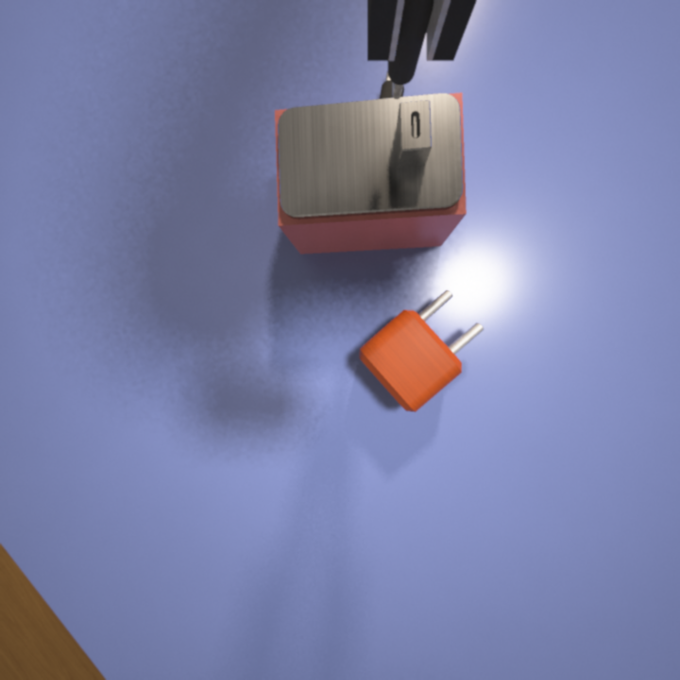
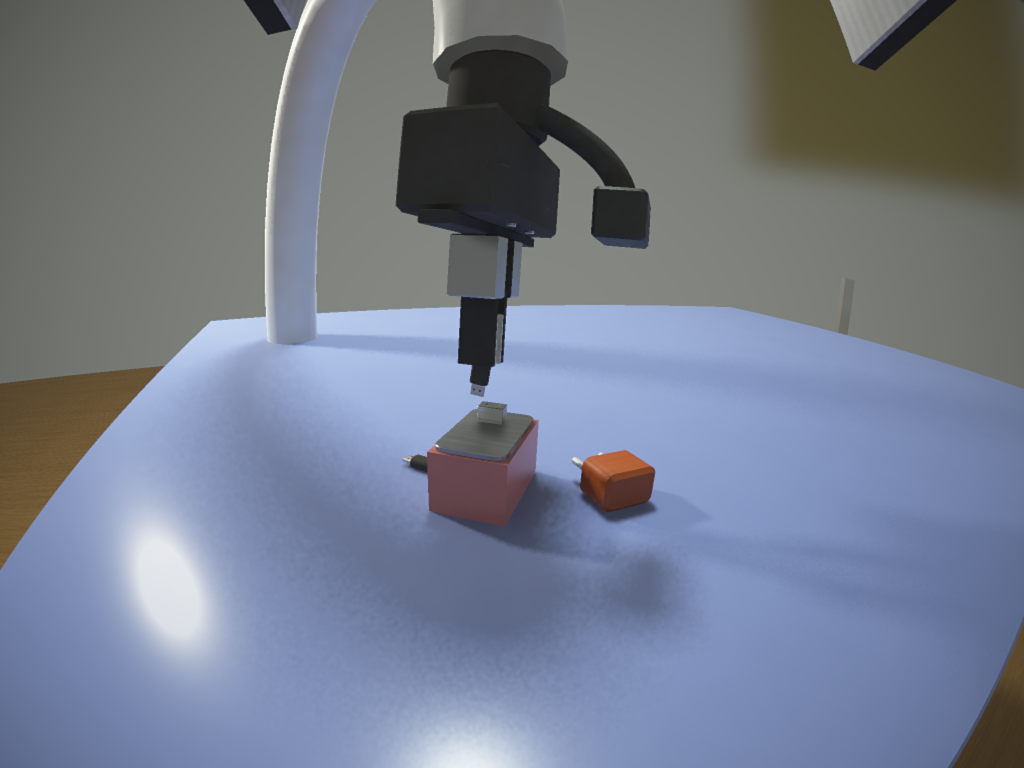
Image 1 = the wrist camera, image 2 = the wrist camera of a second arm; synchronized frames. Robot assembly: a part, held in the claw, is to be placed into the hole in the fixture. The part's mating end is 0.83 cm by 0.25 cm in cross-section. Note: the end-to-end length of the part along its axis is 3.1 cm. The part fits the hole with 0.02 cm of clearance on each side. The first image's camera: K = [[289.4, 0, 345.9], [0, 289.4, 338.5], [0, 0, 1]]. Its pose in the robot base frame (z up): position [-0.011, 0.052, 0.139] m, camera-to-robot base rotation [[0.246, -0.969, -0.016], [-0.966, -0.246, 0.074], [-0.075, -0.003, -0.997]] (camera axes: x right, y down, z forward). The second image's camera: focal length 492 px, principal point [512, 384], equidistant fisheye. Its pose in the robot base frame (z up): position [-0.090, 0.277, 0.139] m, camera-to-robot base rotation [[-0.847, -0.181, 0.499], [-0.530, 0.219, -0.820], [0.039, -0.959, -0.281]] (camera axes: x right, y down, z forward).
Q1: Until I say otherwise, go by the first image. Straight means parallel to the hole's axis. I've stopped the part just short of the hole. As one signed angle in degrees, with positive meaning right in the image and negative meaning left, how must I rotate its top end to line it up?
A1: -4.7°

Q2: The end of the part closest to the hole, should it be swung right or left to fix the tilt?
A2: It should be swung right.

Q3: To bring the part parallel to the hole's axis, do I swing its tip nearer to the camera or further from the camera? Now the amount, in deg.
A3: Nearer, 6.0 deg

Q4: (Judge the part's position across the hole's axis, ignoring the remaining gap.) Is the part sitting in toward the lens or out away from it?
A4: out

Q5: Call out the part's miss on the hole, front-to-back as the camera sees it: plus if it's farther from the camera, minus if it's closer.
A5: +6 mm

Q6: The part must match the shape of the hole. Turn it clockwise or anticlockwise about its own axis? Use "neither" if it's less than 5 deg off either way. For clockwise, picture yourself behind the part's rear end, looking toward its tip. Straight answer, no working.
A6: neither

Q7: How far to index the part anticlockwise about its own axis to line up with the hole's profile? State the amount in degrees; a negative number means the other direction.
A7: 1.9

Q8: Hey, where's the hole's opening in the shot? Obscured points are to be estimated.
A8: [415, 124]

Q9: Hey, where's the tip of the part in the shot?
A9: [396, 84]

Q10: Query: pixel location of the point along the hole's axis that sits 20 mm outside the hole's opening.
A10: [429, 63]

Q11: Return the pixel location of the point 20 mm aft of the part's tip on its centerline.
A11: [411, 16]

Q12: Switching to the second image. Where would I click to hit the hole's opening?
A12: [492, 404]

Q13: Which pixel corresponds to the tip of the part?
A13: [476, 395]

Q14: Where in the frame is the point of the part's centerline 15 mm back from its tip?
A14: [480, 369]

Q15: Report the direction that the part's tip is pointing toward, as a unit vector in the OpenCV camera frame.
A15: [-0.17, 0.95, 0.25]

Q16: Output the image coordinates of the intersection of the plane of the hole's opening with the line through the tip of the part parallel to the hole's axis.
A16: [476, 406]

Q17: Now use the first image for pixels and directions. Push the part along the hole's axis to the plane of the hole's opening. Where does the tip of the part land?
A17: [394, 103]

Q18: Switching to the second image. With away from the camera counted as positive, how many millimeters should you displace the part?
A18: 4 mm

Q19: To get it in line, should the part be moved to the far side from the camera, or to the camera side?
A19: To the far side from the camera, 4 mm.
